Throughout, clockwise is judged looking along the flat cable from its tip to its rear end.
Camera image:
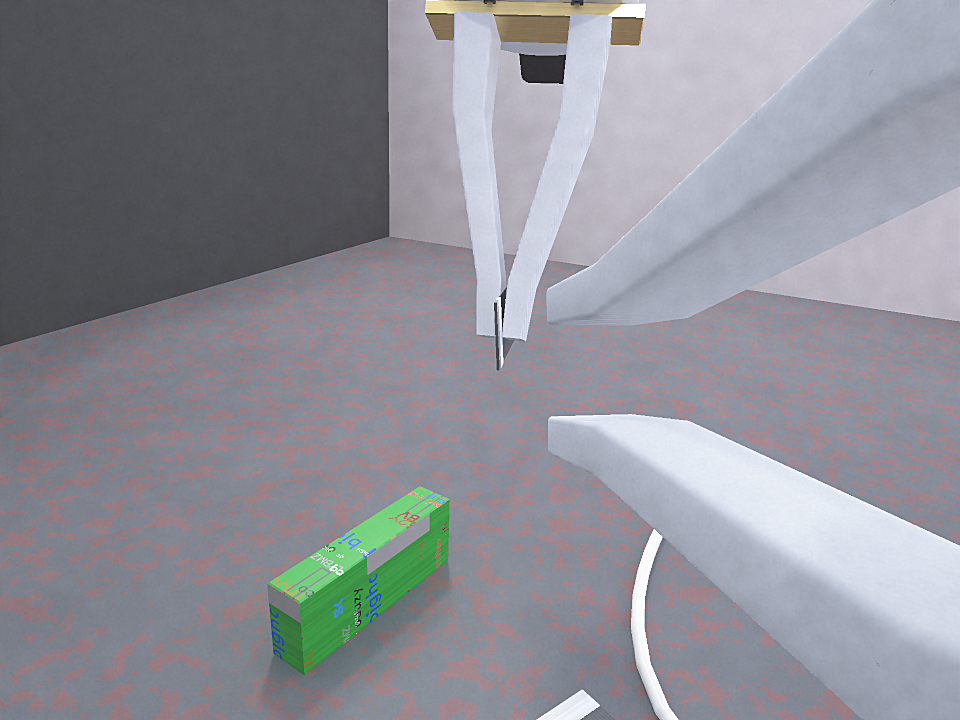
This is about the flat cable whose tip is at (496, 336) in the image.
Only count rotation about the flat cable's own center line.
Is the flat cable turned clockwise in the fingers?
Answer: no

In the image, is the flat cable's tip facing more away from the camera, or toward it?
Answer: toward
